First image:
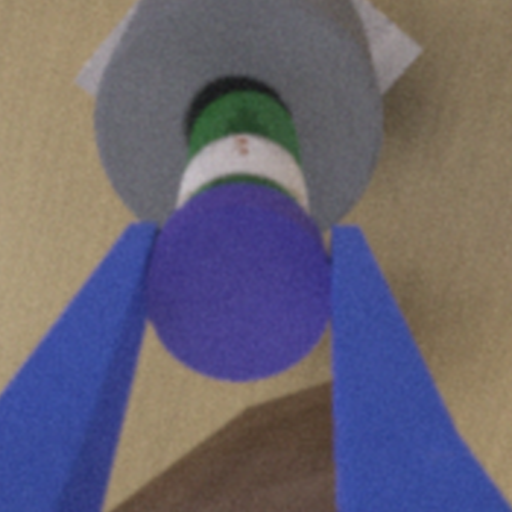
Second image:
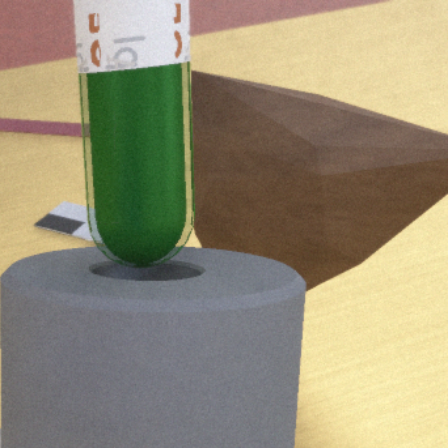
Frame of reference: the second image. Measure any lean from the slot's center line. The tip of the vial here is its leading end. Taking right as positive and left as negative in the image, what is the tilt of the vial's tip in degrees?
4.2°
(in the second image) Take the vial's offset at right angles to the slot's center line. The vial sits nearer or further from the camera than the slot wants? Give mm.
Further, 1.8 mm.
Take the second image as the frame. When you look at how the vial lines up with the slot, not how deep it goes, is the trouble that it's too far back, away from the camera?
Yes
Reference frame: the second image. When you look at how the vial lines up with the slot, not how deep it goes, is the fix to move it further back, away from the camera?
No
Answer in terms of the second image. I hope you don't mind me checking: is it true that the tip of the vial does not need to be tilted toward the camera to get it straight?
No
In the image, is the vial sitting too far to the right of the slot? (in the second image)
No
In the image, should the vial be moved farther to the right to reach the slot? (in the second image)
Yes
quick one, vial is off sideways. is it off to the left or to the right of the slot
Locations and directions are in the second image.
to the left
